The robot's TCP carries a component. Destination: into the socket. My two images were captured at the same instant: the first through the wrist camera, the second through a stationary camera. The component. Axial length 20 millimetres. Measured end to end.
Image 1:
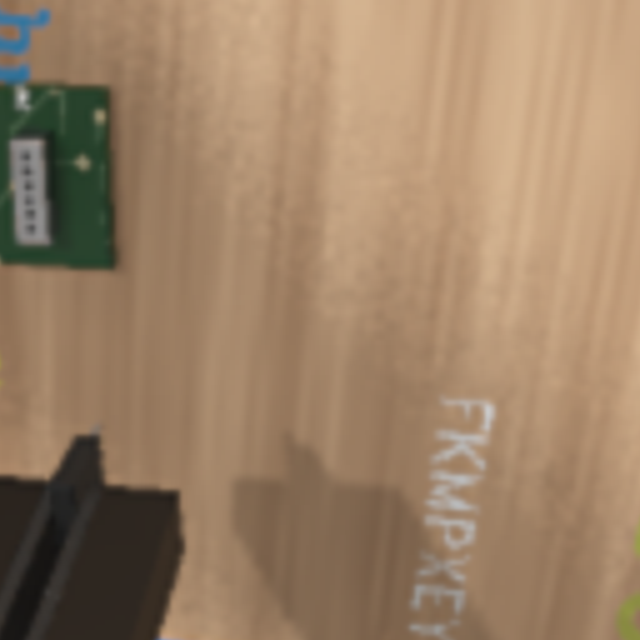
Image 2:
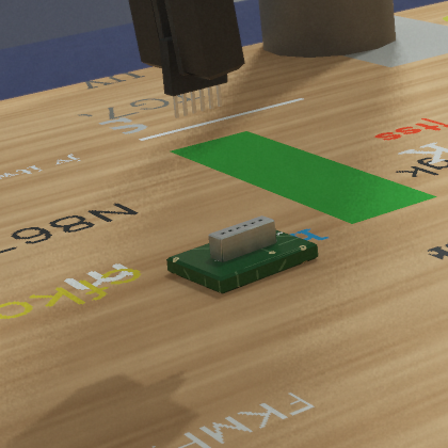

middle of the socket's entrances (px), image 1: x=28, y=193
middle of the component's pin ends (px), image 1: x=103, y=463
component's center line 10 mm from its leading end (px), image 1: x=85, y=499
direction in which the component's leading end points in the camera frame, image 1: [0.03, -0.33, 0.94]
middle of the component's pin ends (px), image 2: x=198, y=111
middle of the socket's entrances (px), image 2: x=241, y=226
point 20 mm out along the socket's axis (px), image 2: x=234, y=156
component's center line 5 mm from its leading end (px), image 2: x=196, y=92
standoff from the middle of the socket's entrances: 42.0 mm
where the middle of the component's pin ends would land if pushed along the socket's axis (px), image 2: x=215, y=273
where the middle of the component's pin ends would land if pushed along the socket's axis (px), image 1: x=165, y=337

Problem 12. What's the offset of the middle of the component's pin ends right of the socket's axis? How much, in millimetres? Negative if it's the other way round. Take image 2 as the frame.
-7.9

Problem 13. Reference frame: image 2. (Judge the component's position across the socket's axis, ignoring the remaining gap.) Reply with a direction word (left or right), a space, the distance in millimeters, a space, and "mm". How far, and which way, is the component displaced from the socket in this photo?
left 7.9 mm

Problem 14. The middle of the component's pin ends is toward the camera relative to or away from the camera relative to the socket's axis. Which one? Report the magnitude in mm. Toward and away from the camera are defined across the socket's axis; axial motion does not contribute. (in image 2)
33.0 mm toward

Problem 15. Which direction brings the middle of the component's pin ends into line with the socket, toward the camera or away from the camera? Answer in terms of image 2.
away

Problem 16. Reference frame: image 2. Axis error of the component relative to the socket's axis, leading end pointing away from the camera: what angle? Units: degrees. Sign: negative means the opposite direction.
0
